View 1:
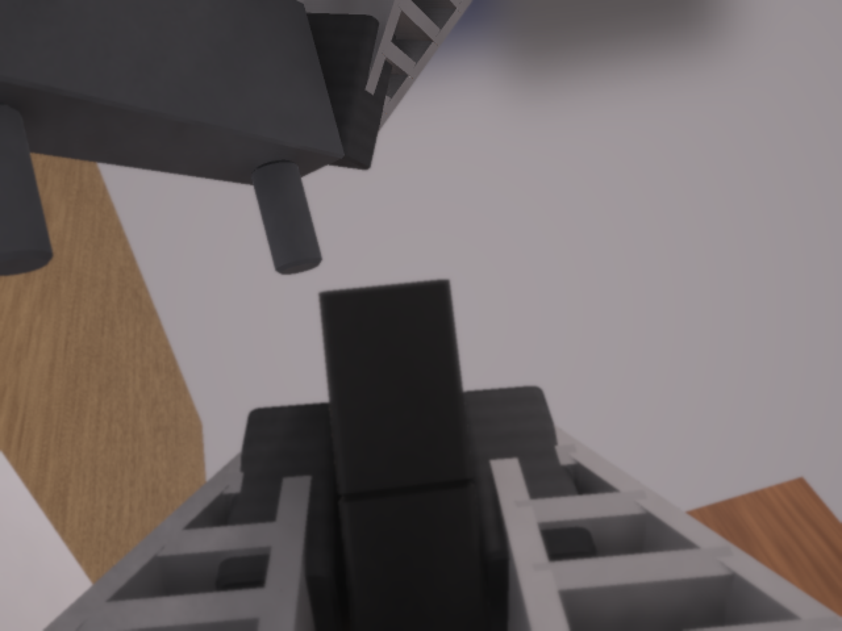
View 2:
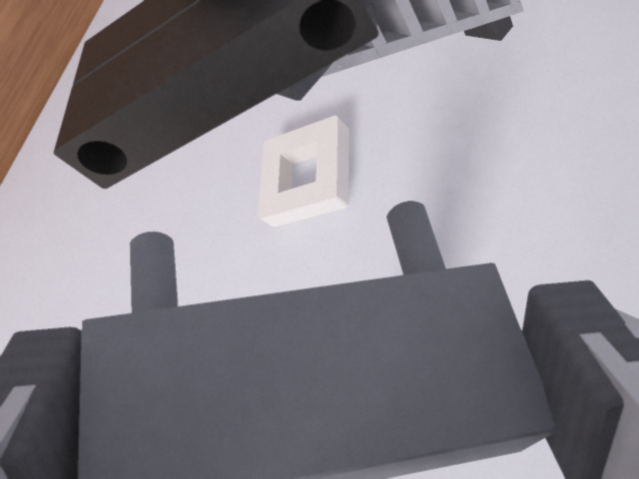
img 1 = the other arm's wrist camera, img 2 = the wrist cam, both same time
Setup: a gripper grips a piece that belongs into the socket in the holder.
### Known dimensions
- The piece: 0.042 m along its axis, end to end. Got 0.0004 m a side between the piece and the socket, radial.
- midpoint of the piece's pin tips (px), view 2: (282, 225)
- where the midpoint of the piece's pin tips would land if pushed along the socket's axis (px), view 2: (280, 183)
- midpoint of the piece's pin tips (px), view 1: (187, 268)
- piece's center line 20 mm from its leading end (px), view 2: (302, 331)
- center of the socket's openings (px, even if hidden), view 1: (381, 326)
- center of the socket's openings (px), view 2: (204, 98)
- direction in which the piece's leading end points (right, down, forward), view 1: [0.26, 0.96, -0.09]
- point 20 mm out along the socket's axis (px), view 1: (364, 169)
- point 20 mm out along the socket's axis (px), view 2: (199, 193)
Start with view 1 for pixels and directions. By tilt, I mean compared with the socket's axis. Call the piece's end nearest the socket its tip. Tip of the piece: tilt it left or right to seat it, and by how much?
Left by 9°
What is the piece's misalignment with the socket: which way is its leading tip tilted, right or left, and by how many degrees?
Right, 9 degrees
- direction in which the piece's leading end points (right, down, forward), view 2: [-0.19, -0.84, 0.50]
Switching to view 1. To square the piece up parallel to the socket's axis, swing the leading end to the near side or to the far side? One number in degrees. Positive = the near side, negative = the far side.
1
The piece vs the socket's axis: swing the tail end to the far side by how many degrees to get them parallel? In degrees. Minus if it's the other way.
1
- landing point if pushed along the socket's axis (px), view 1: (193, 347)
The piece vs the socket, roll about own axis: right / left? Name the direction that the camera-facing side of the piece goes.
left
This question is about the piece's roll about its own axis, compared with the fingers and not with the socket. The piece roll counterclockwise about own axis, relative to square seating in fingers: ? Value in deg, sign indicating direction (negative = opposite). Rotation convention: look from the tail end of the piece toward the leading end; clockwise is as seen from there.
-5
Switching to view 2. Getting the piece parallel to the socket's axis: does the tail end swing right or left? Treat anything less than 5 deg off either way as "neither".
left
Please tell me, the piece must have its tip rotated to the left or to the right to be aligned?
To the right.
